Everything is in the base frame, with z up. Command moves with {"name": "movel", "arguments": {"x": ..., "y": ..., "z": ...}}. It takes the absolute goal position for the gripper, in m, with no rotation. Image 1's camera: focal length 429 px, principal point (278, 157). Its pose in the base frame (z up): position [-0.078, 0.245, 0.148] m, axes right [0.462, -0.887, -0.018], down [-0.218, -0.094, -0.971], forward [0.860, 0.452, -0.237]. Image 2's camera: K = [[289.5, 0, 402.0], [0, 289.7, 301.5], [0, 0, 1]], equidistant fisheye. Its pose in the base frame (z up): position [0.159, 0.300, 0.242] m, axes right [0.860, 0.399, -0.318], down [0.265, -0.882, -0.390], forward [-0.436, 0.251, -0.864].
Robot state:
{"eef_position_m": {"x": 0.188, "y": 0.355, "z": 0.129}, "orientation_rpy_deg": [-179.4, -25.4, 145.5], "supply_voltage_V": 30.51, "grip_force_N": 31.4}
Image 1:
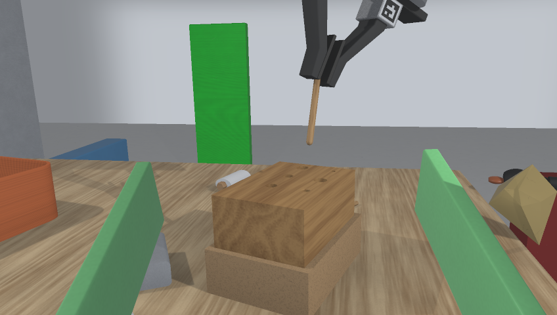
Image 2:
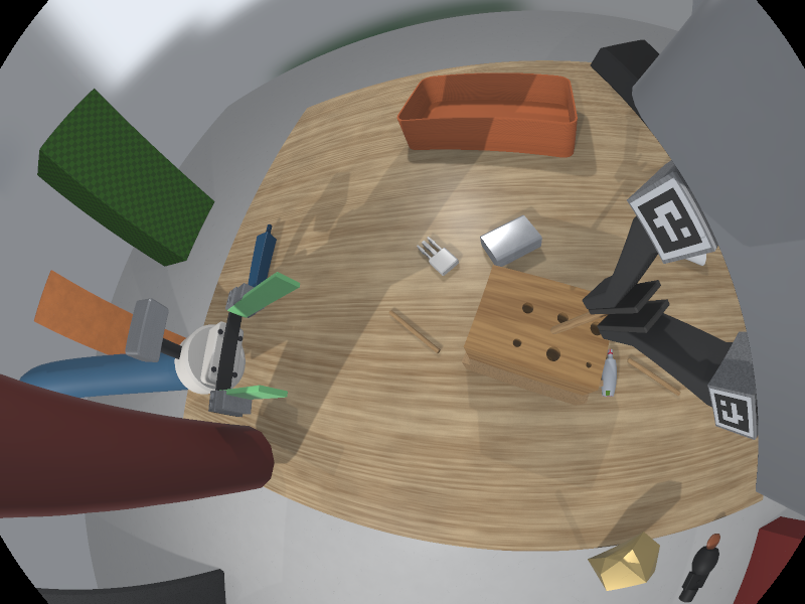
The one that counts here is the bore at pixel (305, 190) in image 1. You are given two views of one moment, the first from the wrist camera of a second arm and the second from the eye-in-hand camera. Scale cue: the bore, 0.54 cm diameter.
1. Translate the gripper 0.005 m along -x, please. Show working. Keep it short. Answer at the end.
Now at {"x": 0.188, "y": 0.355, "z": 0.129}
Move by {"x": -0.005, "y": 0.000, "z": 0.000}
x: 0.188 - 0.005 = 0.183
y: 0.355 + 0.000 = 0.355
z: 0.129 + 0.000 = 0.129
Answer: {"name": "movel", "arguments": {"x": 0.183, "y": 0.355, "z": 0.129}}
